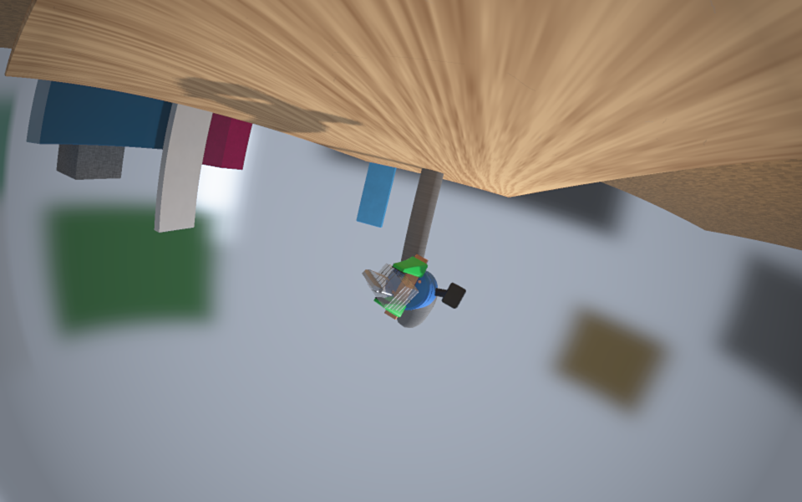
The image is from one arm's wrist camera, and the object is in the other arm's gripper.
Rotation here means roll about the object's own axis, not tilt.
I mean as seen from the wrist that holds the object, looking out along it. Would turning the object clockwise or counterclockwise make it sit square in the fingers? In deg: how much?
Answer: Clockwise, 17°
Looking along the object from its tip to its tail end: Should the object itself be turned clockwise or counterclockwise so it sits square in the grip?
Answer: Counterclockwise
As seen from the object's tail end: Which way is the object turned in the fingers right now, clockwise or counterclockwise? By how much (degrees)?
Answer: Counterclockwise, 17°
